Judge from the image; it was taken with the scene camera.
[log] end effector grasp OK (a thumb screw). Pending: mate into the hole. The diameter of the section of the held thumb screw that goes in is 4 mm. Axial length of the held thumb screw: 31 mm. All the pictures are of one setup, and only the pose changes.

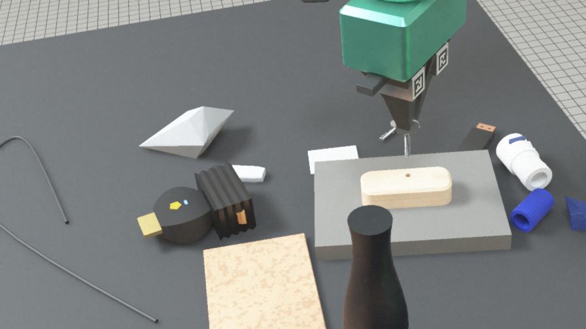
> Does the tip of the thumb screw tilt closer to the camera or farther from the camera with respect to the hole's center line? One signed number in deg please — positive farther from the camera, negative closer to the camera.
0
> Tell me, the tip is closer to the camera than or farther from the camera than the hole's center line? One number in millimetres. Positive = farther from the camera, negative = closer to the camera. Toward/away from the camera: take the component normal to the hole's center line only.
0.0
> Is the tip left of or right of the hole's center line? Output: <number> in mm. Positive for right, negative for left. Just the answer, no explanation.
0.0

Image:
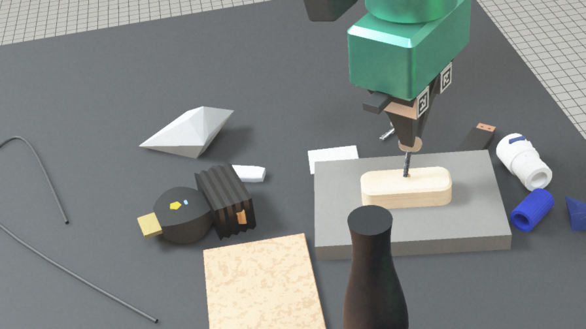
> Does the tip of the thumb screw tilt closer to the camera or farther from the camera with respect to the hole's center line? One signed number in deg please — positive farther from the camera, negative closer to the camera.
-19
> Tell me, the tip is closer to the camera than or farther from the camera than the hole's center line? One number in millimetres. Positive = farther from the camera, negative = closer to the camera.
-4.3
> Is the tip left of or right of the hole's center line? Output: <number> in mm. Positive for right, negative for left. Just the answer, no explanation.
-2.2

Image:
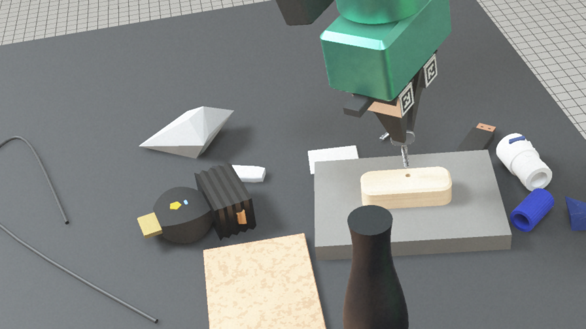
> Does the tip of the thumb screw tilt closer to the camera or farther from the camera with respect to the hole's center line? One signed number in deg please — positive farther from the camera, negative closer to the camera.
2
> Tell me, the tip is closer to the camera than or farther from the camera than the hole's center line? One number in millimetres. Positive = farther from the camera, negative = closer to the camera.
-1.5
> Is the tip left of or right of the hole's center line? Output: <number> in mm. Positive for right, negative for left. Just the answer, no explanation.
-0.9

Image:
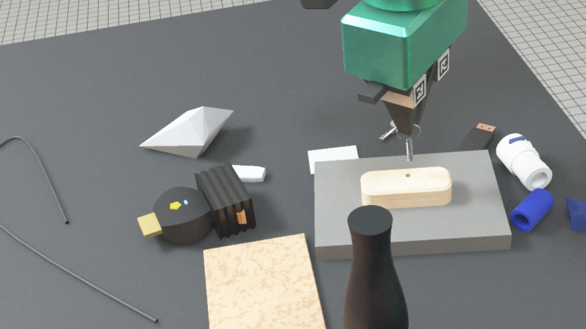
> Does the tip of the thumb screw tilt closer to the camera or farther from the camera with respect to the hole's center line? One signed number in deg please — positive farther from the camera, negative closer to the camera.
-1
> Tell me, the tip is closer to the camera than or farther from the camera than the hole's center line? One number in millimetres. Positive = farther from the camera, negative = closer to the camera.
-0.2
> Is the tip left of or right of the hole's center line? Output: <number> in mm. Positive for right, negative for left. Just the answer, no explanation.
1.6

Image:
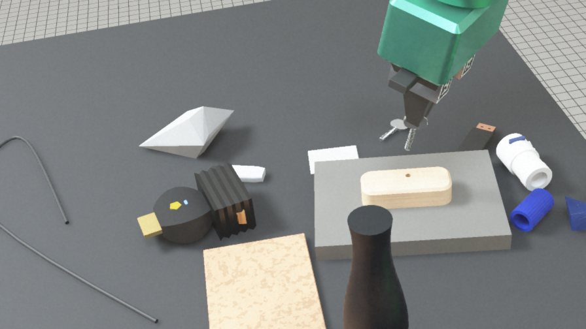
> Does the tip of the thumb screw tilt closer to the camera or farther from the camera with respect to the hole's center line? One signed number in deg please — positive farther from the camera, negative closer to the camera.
4
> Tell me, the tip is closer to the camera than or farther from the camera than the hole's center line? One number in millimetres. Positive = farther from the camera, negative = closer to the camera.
-1.6
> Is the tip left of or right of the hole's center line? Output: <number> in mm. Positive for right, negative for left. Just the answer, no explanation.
-0.1

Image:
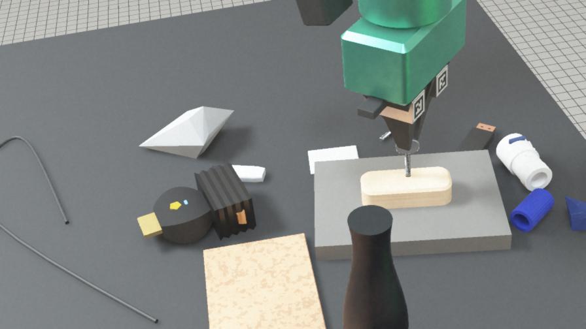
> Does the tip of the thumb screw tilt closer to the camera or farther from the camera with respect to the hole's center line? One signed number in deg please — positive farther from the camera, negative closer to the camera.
0
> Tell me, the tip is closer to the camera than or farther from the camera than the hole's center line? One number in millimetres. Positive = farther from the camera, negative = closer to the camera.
0.1
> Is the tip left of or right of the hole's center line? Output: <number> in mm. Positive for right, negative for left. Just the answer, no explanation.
-0.1

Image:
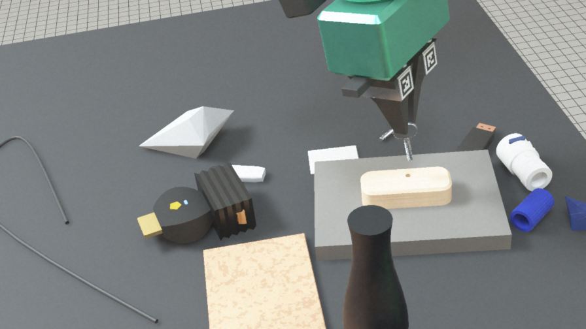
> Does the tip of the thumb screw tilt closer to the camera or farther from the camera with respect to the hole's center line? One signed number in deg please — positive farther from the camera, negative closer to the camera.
-1
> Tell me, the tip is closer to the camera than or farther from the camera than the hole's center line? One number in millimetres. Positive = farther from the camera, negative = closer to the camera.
-2.1
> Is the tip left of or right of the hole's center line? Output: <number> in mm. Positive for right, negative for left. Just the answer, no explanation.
1.7

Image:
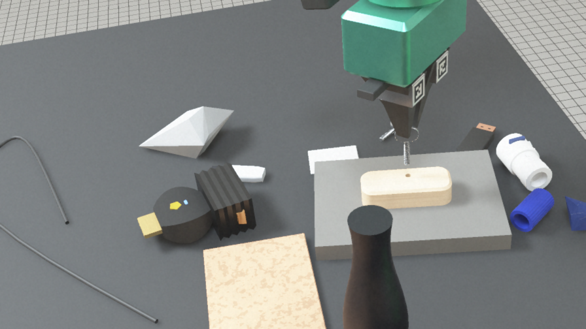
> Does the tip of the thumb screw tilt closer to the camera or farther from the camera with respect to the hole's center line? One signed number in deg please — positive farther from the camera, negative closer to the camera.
-2
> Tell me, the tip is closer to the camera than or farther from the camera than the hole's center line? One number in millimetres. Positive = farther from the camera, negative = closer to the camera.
-1.1
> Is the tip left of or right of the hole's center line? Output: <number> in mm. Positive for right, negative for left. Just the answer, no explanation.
-0.8
